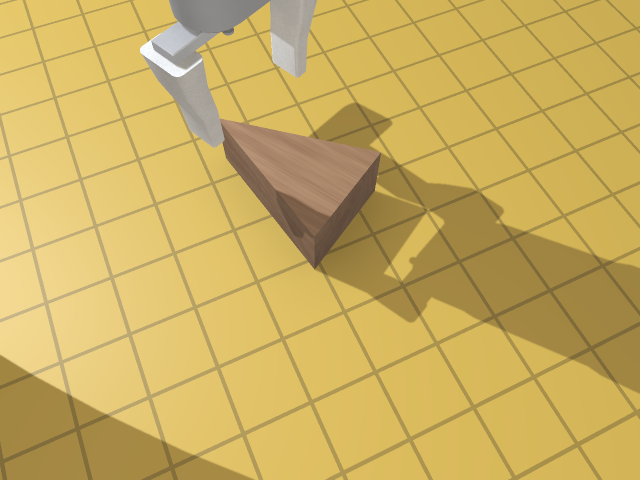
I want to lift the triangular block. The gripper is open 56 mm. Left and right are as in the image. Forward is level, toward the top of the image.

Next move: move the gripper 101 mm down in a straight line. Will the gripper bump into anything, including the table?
Yes.
